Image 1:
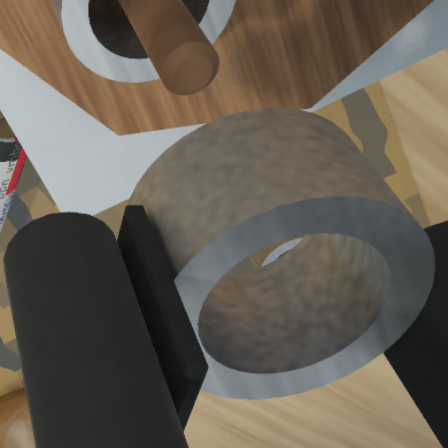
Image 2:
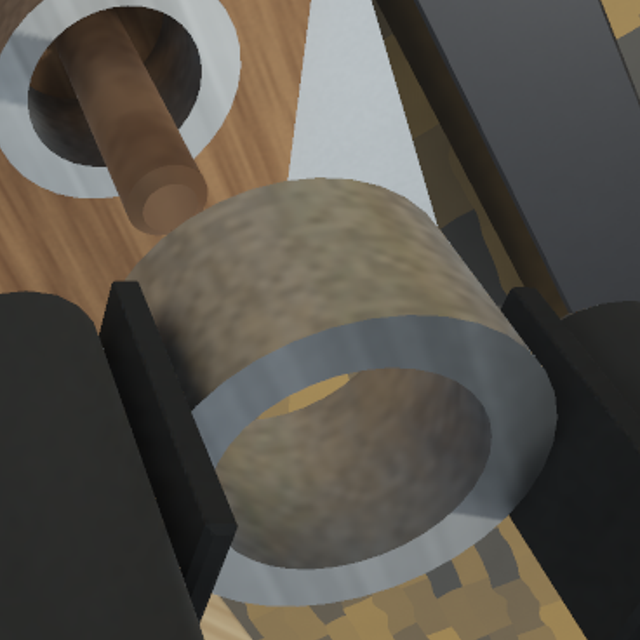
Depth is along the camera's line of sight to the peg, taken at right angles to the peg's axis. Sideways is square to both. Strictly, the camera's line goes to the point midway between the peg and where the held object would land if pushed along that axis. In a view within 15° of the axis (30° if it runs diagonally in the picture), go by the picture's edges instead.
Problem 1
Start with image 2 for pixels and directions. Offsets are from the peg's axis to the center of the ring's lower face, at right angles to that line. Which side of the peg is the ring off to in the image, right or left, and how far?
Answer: Right, 3 mm
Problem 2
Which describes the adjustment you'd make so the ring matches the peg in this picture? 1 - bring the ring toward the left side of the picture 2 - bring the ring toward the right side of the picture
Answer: 1
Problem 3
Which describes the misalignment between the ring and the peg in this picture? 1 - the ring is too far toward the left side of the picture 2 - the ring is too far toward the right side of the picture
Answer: 2
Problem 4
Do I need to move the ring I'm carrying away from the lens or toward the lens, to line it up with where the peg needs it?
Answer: I need to move it away from the lens.
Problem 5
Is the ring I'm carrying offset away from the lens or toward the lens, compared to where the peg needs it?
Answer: It's offset toward the lens.
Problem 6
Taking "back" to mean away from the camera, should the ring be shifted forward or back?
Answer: back
